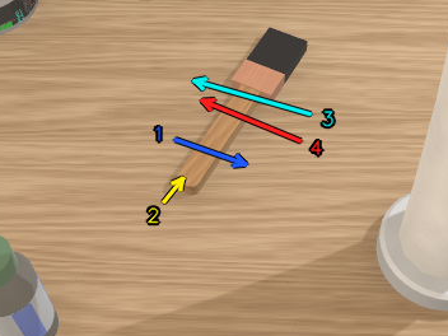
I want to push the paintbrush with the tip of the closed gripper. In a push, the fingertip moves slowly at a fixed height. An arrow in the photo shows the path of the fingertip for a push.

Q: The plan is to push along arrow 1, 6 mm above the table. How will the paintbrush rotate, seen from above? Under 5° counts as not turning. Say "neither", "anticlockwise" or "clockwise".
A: anticlockwise

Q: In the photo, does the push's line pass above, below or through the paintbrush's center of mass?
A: Below it

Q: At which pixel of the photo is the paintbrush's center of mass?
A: (248, 95)
